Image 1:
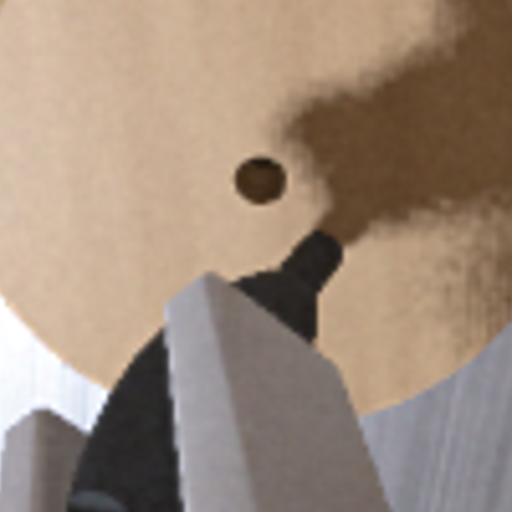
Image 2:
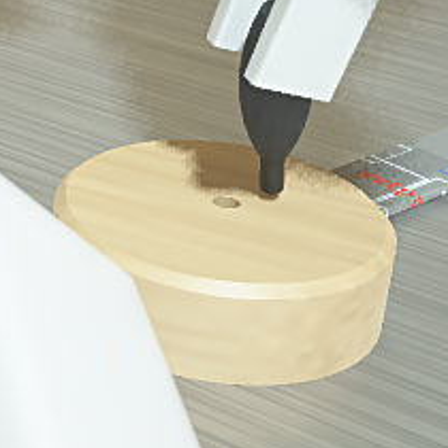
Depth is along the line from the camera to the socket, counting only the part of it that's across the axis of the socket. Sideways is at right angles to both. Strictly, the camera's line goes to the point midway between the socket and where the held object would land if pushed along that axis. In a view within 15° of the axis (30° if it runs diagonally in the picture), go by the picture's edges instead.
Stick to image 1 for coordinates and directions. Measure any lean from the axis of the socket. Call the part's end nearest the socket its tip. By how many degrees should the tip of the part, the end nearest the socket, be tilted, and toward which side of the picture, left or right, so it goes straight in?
19° to the left
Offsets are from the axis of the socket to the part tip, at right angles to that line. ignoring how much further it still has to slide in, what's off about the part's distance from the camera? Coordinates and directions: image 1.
it's too far
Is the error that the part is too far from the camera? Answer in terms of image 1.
Yes
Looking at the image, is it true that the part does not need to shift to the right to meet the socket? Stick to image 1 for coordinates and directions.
Yes
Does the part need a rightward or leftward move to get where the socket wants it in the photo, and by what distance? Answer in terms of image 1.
Leftward, 5.7 mm
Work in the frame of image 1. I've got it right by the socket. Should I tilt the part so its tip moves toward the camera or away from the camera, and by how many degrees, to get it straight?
Tip away from the camera, 3°
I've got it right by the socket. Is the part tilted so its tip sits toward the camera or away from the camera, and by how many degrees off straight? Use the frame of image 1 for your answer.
Tip toward the camera, 3°
